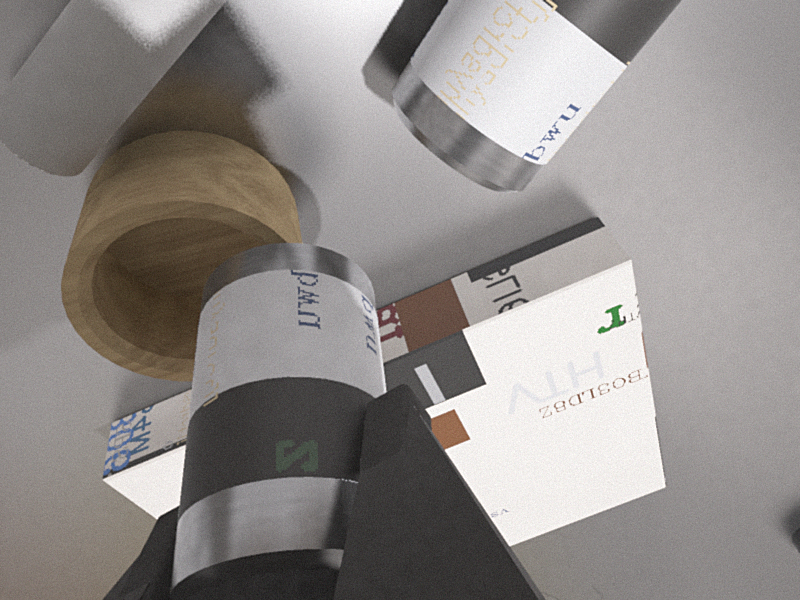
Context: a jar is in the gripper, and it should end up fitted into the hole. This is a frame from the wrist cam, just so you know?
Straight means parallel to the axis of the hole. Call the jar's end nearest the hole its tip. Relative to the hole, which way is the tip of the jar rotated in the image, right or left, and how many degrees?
Right, 3 degrees

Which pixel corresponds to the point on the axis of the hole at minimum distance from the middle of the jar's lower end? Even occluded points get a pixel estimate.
x=190, y=315

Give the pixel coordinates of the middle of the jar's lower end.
x=290, y=295

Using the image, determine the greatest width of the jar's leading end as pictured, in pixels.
148 px

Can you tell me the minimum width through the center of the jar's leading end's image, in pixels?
96 px

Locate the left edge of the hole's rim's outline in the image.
x=91, y=303

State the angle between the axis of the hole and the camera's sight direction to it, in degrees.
40°

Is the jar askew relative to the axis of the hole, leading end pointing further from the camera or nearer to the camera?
nearer

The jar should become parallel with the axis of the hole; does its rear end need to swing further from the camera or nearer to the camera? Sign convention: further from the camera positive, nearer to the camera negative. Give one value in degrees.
-9

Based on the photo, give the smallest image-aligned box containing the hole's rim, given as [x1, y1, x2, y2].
[90, 224, 284, 366]

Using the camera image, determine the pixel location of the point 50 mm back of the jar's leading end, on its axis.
x=292, y=572

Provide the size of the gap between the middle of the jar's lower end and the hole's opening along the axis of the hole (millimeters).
3.9 mm

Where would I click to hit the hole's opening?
x=191, y=301

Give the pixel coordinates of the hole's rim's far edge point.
x=197, y=365

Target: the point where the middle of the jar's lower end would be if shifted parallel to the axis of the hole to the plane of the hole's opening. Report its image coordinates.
x=288, y=282

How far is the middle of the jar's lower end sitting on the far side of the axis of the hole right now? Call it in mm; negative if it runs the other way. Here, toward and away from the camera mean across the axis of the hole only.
-4.1

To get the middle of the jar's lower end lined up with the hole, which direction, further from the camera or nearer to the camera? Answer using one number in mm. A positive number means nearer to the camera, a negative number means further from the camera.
-4.1
